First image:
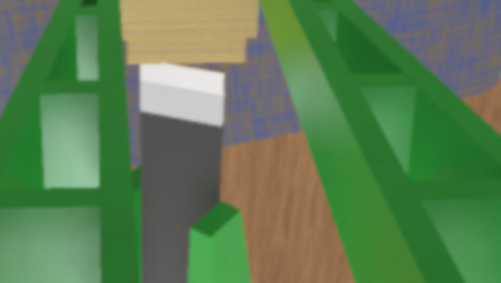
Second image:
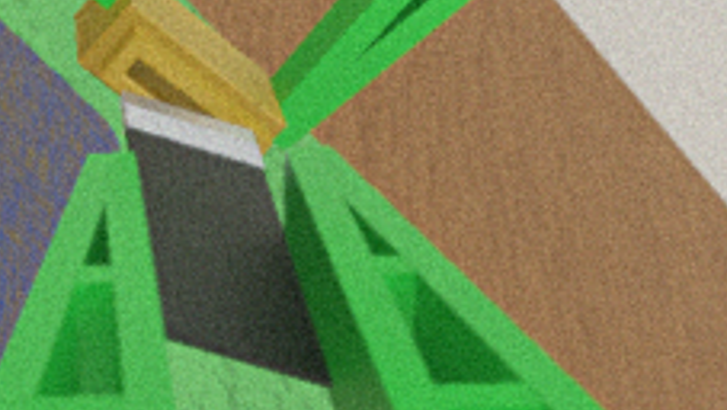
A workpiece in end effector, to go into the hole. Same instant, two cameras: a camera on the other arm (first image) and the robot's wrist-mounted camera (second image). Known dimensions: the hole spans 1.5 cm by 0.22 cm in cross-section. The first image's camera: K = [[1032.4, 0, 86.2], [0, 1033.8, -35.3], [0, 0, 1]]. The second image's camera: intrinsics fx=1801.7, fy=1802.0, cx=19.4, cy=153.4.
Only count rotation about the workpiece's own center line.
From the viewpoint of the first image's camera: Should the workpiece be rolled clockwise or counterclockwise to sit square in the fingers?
Clockwise

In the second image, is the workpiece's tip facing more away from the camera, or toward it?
Away

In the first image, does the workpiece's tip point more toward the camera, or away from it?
Toward
